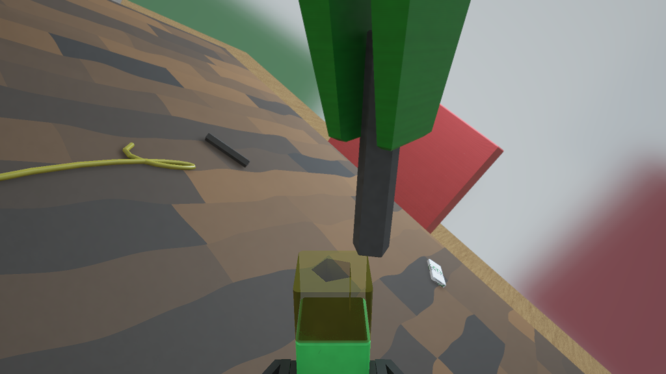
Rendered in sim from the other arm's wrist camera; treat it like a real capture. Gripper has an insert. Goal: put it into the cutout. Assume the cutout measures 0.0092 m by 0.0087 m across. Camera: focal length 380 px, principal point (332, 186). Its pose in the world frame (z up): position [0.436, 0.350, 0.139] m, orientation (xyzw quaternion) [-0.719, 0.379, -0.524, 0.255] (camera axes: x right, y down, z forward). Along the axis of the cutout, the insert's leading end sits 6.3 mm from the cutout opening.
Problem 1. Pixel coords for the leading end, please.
(370, 249)

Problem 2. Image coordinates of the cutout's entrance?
(332, 269)

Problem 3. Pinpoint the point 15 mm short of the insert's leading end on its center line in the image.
(376, 183)

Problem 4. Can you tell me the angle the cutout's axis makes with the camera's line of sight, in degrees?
56 degrees

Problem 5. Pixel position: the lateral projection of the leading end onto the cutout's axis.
(332, 244)

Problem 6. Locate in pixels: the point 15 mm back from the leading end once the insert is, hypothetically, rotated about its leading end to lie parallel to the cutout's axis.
(373, 183)

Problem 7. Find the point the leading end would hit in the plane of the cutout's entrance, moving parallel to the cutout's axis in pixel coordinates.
(369, 274)

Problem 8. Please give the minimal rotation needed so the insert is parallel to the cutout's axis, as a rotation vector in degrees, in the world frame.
[-2, -1, 0]

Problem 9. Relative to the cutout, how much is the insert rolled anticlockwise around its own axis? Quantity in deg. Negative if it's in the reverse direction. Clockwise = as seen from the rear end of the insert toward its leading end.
-26

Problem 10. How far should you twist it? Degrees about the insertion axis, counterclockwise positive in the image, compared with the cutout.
+26

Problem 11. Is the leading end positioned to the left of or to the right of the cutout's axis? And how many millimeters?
Right, 8.1 mm

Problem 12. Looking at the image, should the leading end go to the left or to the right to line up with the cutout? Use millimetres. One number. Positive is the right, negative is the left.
-8.1

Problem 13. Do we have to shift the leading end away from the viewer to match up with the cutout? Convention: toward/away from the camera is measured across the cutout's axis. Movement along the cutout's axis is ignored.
Yes

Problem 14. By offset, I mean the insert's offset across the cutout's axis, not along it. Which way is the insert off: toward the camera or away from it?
Toward the camera, 1.3 mm.

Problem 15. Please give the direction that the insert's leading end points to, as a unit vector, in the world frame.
[0.09, -0.52, -0.85]

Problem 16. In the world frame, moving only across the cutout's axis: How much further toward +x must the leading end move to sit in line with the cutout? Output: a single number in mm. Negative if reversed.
0.4

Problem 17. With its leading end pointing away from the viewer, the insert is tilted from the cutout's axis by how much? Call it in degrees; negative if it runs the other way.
0

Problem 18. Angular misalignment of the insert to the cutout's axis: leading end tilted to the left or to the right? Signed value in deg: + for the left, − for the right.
2

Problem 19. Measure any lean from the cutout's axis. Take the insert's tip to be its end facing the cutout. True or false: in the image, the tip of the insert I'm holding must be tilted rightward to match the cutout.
True

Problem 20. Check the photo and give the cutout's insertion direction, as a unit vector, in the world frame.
[0.09, -0.55, -0.83]
